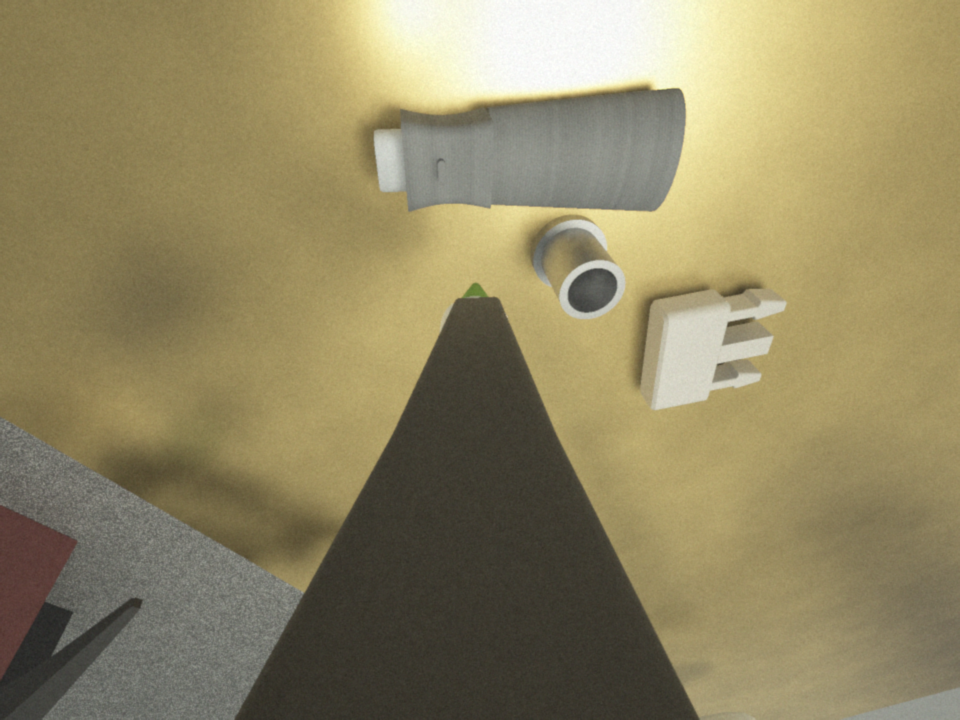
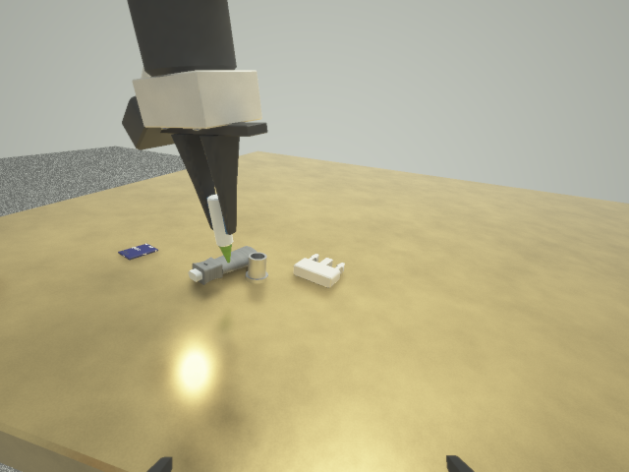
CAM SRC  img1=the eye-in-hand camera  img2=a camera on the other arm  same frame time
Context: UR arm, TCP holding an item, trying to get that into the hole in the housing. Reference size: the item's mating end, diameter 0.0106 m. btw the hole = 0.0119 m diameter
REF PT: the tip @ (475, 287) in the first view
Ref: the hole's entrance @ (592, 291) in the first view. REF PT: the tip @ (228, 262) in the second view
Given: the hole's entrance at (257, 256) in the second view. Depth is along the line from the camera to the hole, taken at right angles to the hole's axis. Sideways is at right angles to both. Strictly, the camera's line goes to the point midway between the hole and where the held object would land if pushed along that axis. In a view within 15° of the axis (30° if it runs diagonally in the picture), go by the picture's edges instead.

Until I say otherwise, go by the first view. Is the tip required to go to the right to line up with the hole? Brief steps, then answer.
Tip at (475, 287), hole at (592, 291)
Gap along the axis ≈ 1.6 mm
Pushed straight in, it lands at (474, 283)
Its miss has a component of 103.7 px to the left
Scale that way ≈ 4.52 px/mm
Offset = 103.7 / 4.52 = 22.9 mm
Final answer: Yes
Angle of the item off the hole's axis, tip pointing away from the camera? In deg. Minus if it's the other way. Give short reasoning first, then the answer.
Tip at (475, 287)
10 mm back along its center line: (475, 308)
If it were straight, that would be at (482, 312)
The difference has a component of 6.3 px nearer to the camera
At about 4.24 px/mm, that's 6.3 / 4.24 = 1.5 mm
Its back end leans asin(1.5 / 10) = 9° that way, so its tip points further from the camera
Final answer: +9
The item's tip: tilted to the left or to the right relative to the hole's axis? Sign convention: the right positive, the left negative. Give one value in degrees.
+5
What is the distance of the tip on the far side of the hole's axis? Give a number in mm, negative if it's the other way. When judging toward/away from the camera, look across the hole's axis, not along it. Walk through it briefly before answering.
The first view: tip at (475, 287), hole at (592, 291)
The second view: tip at (228, 262), hole at (257, 256)
Let g be the gap along the axis, d the offset away from the first view's camera, and s the offset to the right in the first view
s ≈ -22.9 mm
In the first view it looks -14.2 mm out along the axis: 0.61 g + 0.78 d + 0.13 s = -14.2
In the second view it looks -5.8 mm out along the axis: 0.9 g - 0.15 d + 0.42 s = -5.8
Solving: g = 1.6 mm, d = -15.7 mm
Final answer: -15.7
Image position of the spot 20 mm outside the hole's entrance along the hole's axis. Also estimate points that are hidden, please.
(625, 343)
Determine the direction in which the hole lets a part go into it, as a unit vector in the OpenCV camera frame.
[-0.14, -0.63, 0.77]
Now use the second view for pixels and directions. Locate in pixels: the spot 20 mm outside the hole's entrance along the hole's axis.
(258, 234)
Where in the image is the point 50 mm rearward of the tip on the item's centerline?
(217, 202)
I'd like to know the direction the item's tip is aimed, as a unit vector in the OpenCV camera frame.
[0.06, 0.90, 0.43]
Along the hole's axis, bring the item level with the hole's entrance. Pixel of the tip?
(228, 264)
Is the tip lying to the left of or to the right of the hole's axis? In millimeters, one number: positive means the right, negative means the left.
-23.1
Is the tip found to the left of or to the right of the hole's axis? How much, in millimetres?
Left, 23.1 mm
